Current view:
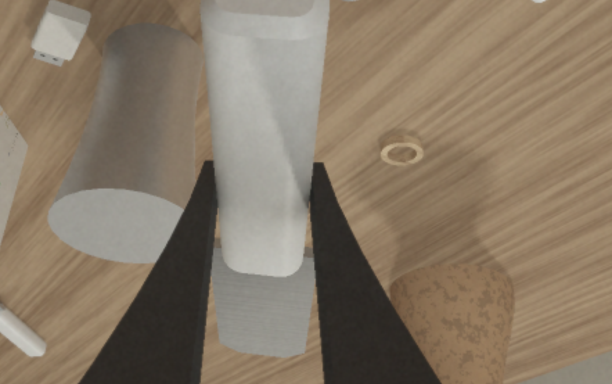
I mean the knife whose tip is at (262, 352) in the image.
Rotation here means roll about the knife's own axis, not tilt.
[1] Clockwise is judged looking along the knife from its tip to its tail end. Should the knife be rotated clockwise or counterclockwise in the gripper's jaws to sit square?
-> Clockwise
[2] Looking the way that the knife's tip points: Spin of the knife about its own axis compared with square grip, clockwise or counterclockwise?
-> Clockwise
